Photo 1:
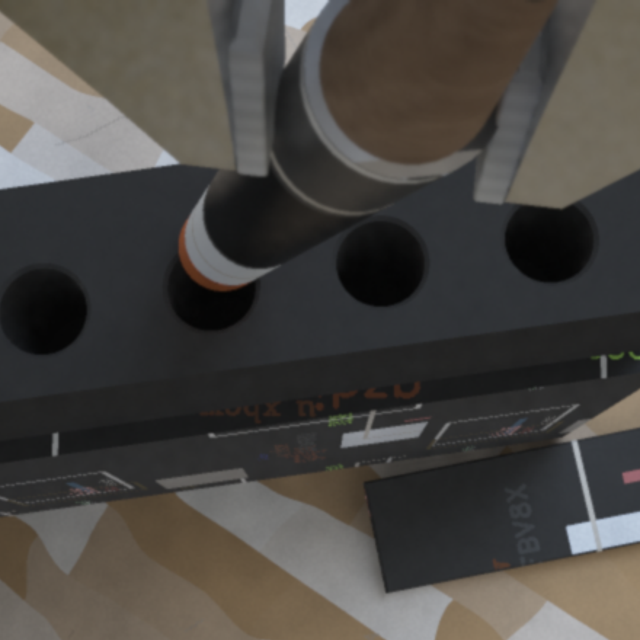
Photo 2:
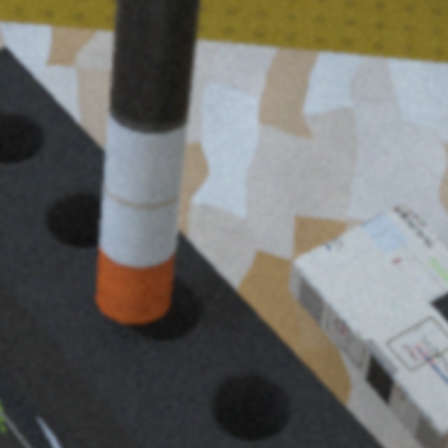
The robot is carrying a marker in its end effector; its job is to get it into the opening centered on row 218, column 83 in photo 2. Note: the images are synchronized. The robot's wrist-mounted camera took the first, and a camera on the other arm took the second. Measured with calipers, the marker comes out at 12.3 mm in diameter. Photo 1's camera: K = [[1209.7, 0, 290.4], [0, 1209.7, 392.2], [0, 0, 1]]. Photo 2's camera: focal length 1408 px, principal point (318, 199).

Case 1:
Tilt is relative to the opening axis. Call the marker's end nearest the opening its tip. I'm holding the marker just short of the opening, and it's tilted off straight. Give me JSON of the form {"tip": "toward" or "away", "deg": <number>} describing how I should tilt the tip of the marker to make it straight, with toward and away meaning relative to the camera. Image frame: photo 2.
{"tip": "away", "deg": 14}
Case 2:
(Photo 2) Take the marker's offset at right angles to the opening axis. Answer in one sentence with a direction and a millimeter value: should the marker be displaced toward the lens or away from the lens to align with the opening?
It should be displaced 21.1 mm away from the lens.
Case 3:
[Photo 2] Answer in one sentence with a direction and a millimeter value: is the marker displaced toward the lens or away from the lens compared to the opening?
It is displaced 21.1 mm toward the lens.
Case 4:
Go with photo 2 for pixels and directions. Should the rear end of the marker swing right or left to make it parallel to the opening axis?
left
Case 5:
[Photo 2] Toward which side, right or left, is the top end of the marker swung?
right
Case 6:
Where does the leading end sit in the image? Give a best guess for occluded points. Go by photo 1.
(221, 247)
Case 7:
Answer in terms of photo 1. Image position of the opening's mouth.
(380, 262)
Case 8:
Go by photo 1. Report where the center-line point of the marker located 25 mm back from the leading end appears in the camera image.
(243, 227)
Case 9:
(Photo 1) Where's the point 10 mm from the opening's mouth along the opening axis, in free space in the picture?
(384, 242)
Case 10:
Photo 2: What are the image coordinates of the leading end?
(133, 303)
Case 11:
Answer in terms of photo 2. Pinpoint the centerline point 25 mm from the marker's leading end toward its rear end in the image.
(143, 182)
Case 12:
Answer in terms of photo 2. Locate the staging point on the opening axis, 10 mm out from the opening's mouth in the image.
(81, 181)
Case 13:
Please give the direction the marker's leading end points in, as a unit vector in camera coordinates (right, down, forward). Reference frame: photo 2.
[-0.14, 0.81, 0.57]
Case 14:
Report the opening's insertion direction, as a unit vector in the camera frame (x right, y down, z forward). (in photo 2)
[-0.09, 0.65, 0.76]
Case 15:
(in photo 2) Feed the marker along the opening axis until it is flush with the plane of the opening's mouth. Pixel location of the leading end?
(133, 312)
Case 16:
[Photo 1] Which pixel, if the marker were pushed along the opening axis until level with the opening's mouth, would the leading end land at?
(222, 252)
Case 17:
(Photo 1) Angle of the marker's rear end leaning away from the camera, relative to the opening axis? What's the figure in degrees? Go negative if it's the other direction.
-11
